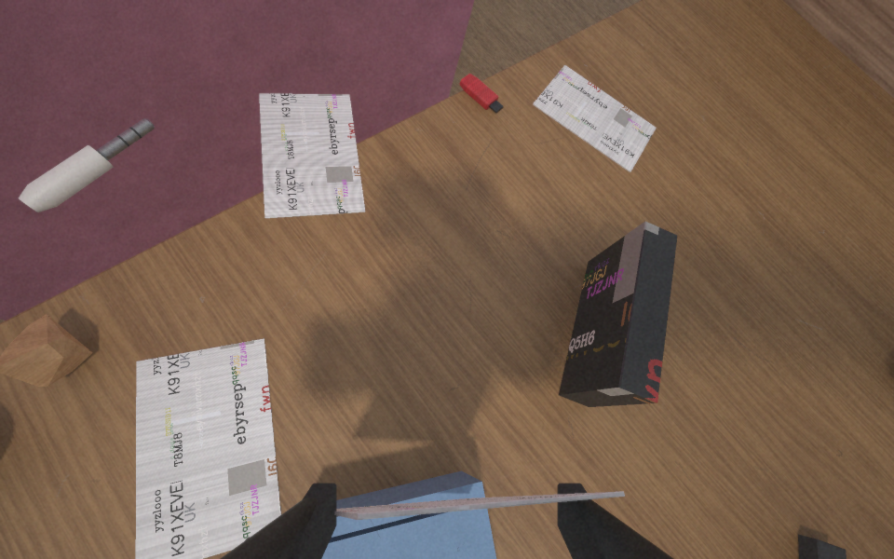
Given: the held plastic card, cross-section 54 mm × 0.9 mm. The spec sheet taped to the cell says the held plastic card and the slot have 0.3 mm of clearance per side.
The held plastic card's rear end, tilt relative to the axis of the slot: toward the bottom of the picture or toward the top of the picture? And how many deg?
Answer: Up, 9.7°
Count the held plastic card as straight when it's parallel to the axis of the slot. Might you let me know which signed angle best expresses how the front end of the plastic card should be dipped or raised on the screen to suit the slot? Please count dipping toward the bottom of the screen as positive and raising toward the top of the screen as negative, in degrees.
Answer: -9.7°
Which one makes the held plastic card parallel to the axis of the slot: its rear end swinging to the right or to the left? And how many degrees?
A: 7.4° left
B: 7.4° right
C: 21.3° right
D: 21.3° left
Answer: A
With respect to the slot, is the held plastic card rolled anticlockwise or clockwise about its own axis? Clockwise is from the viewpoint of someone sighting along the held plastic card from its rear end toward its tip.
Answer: Clockwise
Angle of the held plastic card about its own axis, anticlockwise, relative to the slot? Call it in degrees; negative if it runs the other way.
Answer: -9.2
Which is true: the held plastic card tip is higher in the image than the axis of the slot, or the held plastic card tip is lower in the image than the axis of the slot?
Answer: Higher
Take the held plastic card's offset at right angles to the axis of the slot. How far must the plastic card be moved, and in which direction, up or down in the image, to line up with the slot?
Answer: 7.2 mm down
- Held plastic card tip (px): (401, 505)
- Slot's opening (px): (397, 523)
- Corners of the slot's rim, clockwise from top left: (323, 539), (464, 503), (464, 507), (323, 544)
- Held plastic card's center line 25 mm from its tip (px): (419, 504)
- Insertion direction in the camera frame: [-0.20, 0.34, 0.92]
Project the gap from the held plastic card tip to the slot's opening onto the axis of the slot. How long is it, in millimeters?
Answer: Hard to tell when looking along the axis: probably 0 to 15 mm. A side view would settle it.
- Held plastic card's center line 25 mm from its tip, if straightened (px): (408, 521)
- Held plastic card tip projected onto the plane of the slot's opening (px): (399, 501)
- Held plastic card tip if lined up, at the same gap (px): (398, 527)
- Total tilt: 12.2°
